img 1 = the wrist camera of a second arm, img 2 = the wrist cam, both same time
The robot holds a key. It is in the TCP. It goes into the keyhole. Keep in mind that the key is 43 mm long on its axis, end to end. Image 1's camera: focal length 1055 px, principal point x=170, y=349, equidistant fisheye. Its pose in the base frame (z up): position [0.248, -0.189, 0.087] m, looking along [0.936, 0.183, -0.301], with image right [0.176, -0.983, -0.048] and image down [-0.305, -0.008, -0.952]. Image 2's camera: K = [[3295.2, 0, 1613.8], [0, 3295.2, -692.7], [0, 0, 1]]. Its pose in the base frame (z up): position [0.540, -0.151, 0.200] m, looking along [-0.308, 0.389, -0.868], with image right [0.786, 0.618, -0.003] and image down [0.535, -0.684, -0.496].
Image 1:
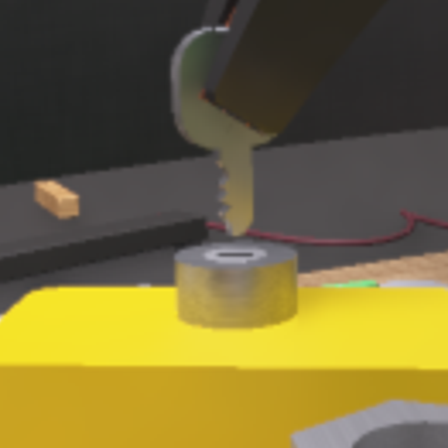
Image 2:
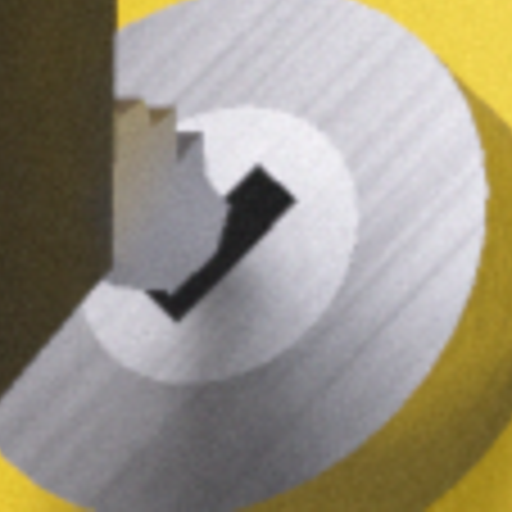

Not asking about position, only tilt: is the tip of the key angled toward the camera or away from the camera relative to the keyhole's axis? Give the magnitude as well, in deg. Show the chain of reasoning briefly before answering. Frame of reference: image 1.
If it were straight, the key would be seen about 79° from end-on
It's seen about 76° from end-on
Its rear end leans 79 - 76 = 3° toward the camera, so its tip points away from the camera
=> 3° away
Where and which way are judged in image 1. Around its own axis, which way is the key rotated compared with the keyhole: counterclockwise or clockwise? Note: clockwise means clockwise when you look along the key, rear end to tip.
Counterclockwise
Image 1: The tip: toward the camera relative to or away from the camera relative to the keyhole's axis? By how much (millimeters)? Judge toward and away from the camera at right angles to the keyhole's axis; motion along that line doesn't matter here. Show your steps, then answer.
Image 1: tip at x=235, y=233, keyhole at x=235, y=254
Image 2: tip at x=193, y=227, keyhole at x=218, y=242
Let g be the gap along the axis, d the offset away from image 1's camera, and s the offset to the right in image 1
s ≈ 0.0 mm
In image 1 it looks 4.3 mm out along the axis: 0.98 g + 0.22 d = 4.3
In image 2 it looks 1.4 mm out along the axis: 0.44 g - 0.9 d + 0.01 s = 1.4
Solving: g = 4.3 mm, d = 0.5 mm
=> 0.5 mm away
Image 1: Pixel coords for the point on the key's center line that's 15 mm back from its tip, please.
x=233, y=163
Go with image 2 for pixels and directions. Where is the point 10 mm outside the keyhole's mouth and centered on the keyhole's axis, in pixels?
x=137, y=188
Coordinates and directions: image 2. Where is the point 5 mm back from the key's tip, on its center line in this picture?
x=148, y=198
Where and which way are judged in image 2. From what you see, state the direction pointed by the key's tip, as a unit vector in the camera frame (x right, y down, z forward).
[0.04, 0.51, 0.86]
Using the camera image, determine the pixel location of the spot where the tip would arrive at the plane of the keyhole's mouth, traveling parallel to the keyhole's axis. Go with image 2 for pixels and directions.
x=226, y=249
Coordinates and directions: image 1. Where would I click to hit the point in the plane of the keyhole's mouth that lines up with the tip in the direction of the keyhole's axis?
x=235, y=253
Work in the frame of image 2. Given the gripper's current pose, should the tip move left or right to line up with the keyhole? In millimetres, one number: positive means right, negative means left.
-0.5
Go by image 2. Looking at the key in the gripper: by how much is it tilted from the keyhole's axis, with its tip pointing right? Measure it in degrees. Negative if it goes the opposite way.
2
